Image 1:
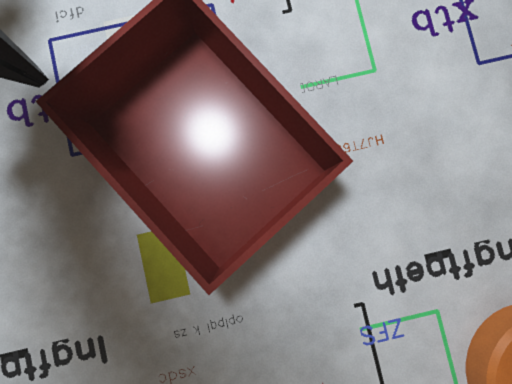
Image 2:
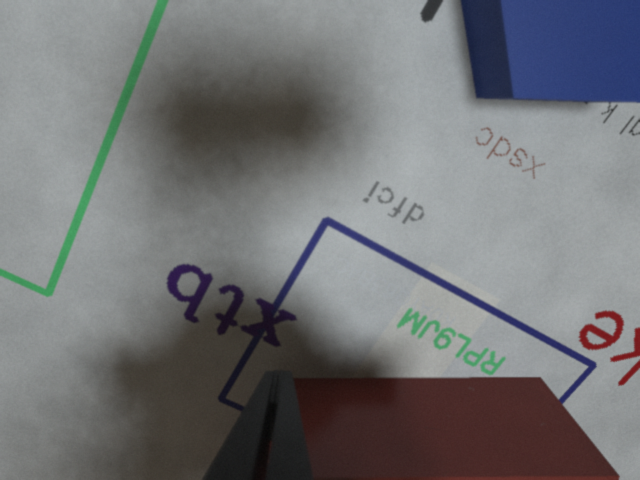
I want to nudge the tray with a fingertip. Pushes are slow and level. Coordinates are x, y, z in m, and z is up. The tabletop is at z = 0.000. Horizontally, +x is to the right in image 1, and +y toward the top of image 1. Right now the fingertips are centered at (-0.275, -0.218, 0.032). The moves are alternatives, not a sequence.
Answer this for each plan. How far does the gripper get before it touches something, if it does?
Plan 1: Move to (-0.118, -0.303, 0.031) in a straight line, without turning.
About 0.013 m
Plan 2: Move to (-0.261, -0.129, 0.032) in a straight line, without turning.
All the way
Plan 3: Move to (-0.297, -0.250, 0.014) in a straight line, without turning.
All the way
